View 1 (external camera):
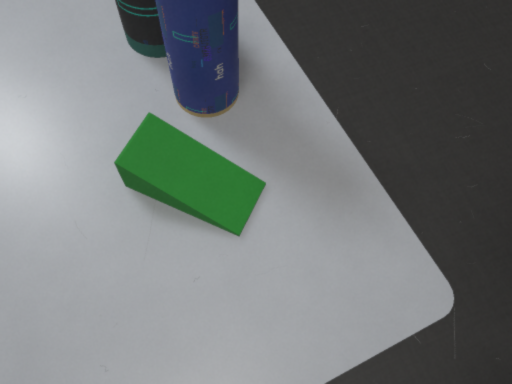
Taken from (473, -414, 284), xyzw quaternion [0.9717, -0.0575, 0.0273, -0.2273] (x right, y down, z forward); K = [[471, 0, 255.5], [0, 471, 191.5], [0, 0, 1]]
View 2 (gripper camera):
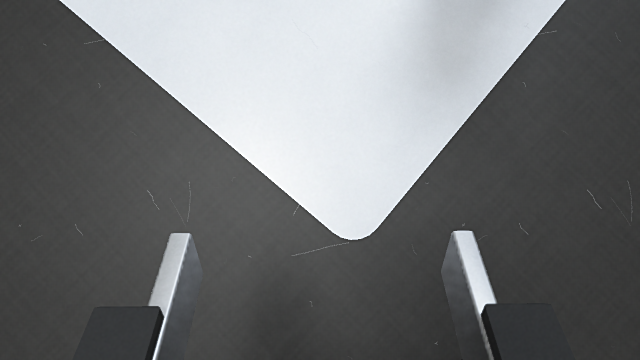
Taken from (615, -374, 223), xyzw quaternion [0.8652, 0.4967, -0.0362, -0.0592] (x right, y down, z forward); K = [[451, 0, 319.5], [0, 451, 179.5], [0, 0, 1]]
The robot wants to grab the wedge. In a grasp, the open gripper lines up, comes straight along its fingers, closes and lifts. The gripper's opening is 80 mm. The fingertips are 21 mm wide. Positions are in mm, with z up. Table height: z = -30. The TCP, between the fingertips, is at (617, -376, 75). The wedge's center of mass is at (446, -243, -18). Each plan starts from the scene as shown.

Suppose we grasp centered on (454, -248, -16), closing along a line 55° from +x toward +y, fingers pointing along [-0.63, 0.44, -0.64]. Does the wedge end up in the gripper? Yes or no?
Yes

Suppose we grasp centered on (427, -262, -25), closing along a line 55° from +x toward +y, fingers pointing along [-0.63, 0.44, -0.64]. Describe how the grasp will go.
A finger hits the wedge on the way in.

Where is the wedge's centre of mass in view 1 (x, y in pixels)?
(178, 170)
